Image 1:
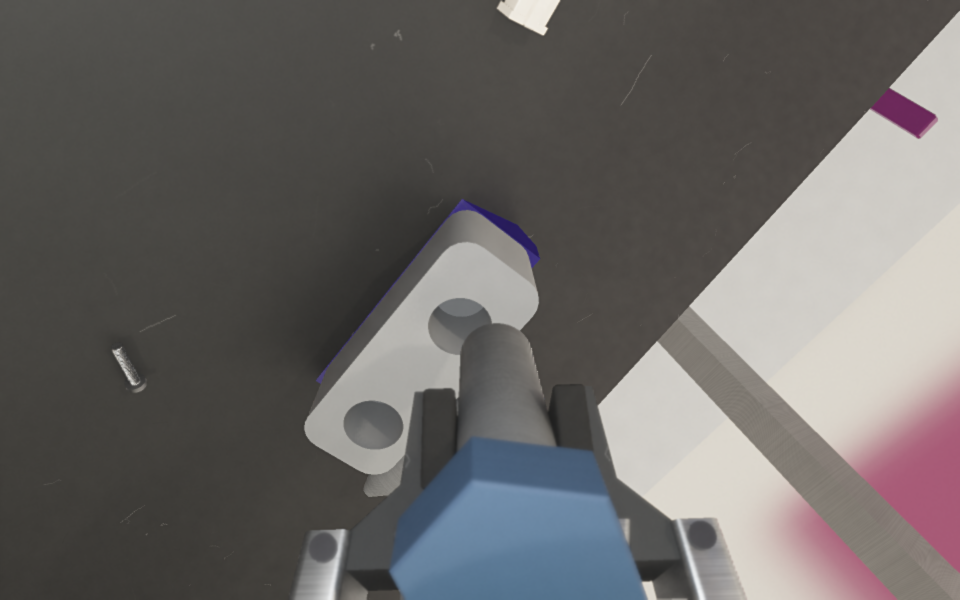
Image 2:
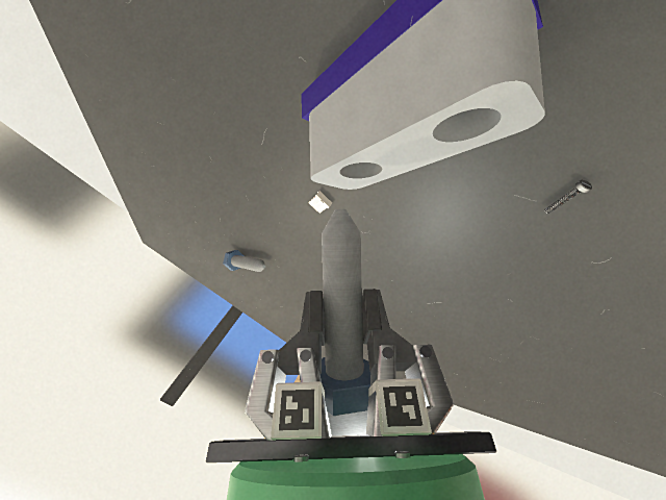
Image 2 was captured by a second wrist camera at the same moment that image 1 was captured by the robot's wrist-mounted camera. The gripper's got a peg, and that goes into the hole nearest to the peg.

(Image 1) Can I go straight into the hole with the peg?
Not yet. Swing the peg's back end 7 degrees away from the camera, pivoting on its tip. Move the peg 10.1 mm left and 4.3 mm away from the camera. Then push it straight in.
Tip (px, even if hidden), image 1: (494, 341)
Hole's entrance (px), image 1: (460, 327)
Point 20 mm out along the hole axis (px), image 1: (459, 360)
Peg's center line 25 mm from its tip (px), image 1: (498, 378)
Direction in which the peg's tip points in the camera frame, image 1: [-0.02, -0.29, 0.96]
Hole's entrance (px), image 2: (360, 171)
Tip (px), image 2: (340, 209)
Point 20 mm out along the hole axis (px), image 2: (362, 212)
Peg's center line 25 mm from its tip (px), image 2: (341, 260)
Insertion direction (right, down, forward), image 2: [-0.03, -1.00, 0.07]
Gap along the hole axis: 17.2 mm
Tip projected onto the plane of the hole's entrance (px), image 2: (339, 175)
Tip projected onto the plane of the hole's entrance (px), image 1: (492, 314)
